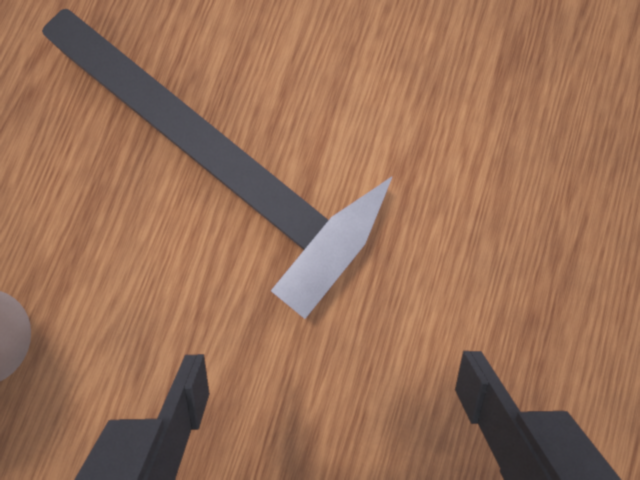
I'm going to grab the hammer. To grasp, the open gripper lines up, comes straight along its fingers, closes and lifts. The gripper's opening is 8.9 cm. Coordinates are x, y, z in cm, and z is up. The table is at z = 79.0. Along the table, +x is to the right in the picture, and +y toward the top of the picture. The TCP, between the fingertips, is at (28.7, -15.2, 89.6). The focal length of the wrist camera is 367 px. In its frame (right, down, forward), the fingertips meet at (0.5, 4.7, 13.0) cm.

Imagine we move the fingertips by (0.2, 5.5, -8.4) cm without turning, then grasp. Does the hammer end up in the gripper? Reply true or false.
false

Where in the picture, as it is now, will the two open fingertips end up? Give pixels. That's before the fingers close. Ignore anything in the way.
(251, 242) and (399, 242)
